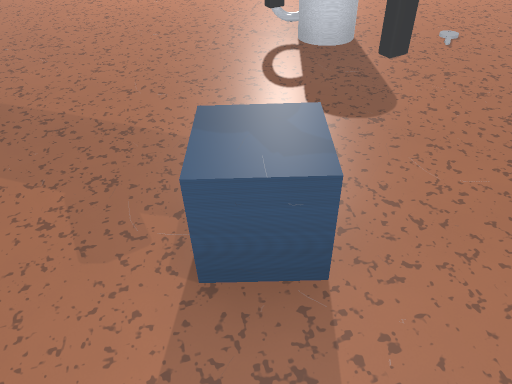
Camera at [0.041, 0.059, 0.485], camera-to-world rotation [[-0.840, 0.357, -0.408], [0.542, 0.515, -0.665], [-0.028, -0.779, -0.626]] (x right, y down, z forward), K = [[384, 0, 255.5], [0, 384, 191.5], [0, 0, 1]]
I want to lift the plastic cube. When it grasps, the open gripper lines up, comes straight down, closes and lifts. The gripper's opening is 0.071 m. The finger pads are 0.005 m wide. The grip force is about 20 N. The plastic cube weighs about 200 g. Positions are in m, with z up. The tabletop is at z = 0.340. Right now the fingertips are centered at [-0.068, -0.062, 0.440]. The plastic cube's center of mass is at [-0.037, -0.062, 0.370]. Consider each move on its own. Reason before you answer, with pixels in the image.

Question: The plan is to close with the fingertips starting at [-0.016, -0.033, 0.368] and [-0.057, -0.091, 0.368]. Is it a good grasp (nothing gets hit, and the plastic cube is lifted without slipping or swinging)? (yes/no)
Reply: Open fingertips: [258, 247] and [262, 153]
Their height above the table: 0.028 m
Way in: clear.
The fingers overlap it by 0.032 m from their tips.
Width at the pads: 0.060 m
Once gripped, the pads press on it head-on.
Weight: about 200 g
Center of mass: [261, 190], 0.001 m horizontally from the middle of where it's gripped
The pads can hold that.
Answer: yes

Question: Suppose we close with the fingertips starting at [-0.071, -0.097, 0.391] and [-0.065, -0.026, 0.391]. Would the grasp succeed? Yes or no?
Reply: Open fingertips: [277, 104] and [364, 170]
Their height above the table: 0.051 m
Way in: clear.
The fingers overlap it by 0.009 m from their tips.
They meet a corner or a slope.
That's too steep for friction to hold.
Answer: No
